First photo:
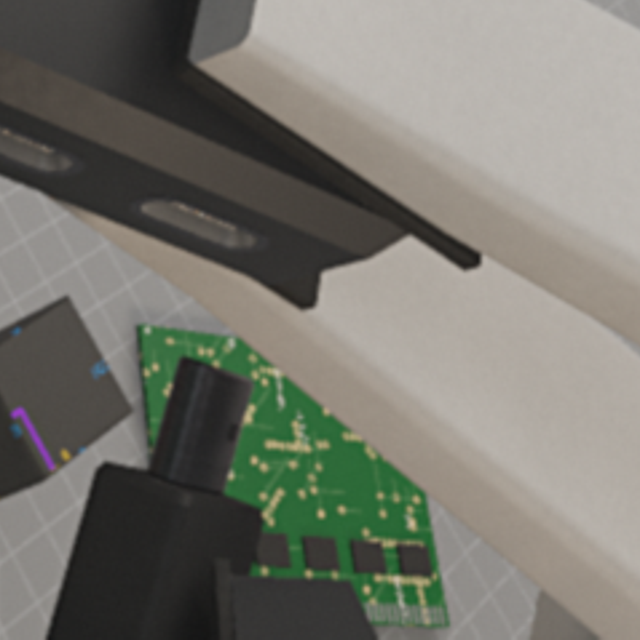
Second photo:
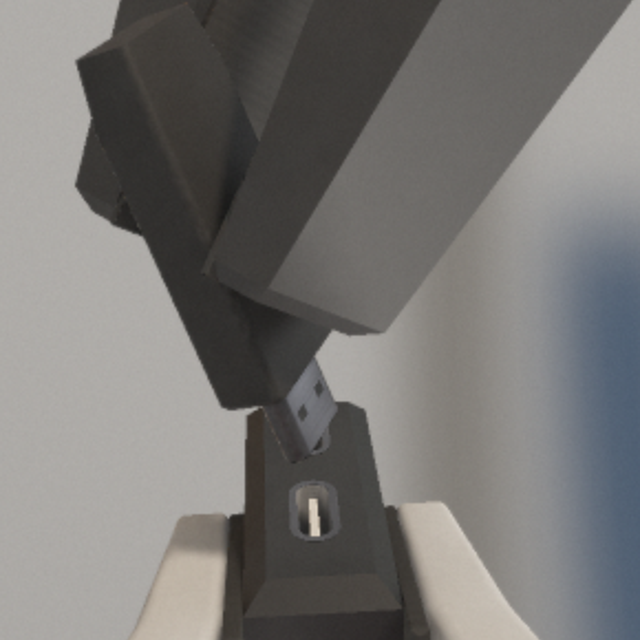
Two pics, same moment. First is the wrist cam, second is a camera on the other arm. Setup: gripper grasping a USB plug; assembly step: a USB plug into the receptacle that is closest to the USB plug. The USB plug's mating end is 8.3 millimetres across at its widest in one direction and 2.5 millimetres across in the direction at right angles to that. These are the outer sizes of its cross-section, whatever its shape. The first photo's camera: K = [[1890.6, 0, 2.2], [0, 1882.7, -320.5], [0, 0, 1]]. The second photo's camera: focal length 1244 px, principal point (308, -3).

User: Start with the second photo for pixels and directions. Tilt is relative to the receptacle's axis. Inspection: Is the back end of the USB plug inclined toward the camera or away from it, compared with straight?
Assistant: The back end is inclined 1.7° toward the camera.
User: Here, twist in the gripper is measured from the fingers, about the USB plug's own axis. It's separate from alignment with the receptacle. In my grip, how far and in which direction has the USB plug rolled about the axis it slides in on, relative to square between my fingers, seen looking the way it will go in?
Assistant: 26.7° counterclockwise
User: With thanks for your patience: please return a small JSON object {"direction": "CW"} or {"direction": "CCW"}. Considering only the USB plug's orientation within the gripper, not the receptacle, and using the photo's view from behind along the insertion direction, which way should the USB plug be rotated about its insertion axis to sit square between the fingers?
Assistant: {"direction": "CW"}
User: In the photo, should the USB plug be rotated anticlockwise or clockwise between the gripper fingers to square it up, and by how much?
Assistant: It should be rotated 26.7° clockwise between the fingers.
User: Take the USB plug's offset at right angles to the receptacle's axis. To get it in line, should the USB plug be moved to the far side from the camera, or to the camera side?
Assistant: To the far side from the camera, 2 mm.
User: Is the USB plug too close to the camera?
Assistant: Yes.
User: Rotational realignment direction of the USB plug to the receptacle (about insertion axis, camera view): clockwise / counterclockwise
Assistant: counterclockwise
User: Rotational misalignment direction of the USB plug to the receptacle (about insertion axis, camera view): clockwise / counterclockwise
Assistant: clockwise
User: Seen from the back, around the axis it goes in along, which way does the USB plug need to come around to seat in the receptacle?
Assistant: Counterclockwise
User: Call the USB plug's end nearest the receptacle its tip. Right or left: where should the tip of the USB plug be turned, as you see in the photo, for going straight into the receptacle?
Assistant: left
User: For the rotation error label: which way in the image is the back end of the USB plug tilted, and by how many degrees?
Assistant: Left, 20.8°
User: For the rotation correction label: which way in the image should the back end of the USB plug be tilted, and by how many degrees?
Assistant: Right, 20.8°
